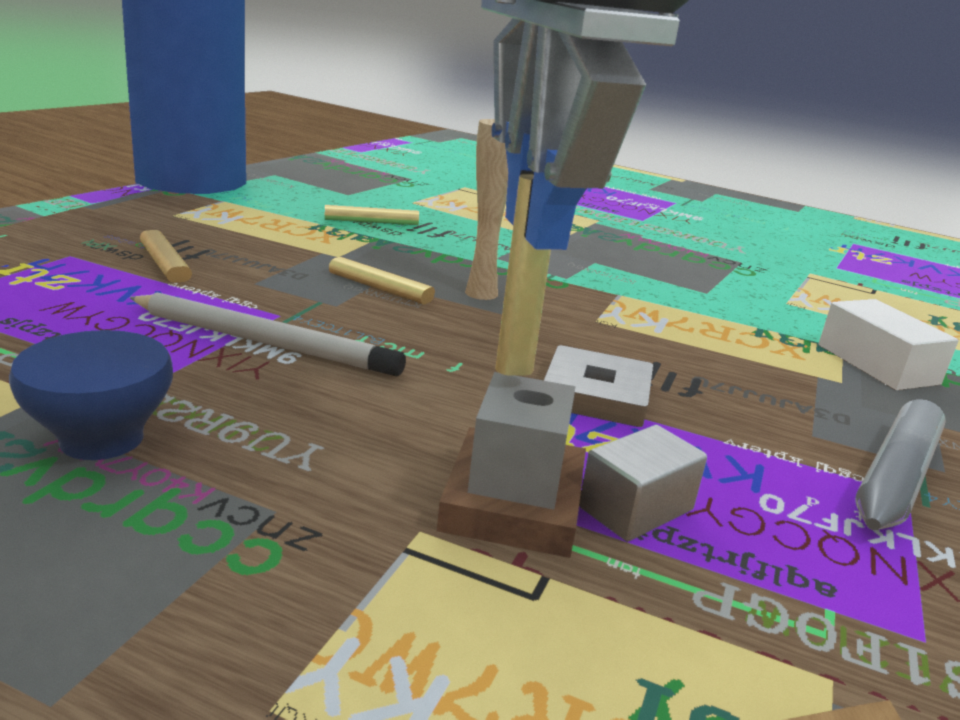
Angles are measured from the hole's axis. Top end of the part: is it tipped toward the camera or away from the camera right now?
away
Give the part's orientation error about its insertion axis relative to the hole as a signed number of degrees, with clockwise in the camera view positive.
-25°
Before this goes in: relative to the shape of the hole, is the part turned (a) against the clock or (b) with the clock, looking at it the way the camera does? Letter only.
a
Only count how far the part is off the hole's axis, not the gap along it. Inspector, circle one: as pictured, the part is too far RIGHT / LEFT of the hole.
Left
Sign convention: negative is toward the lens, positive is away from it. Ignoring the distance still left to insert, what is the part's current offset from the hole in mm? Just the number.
7.5
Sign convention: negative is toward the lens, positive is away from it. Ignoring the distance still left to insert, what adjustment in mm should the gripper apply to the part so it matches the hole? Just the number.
-7.5
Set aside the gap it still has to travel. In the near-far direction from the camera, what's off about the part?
It's too far from the camera.
